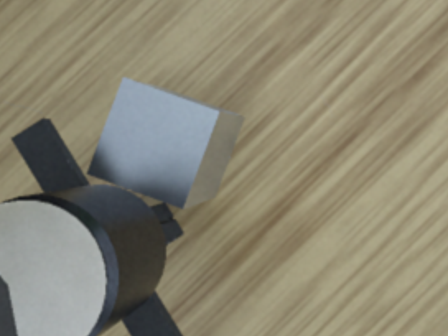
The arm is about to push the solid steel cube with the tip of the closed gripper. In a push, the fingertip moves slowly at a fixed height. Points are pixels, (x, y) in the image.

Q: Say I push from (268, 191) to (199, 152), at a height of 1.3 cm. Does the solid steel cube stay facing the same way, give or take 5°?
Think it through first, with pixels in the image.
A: In the image, it goes mostly left.
The center of mass is at (173, 142). Projected to the push's height, it's at (182, 142).
The push's line passes through the center of mass.
Pushing left, through the center of mass, slides it with almost no turn.
Answer: Yes
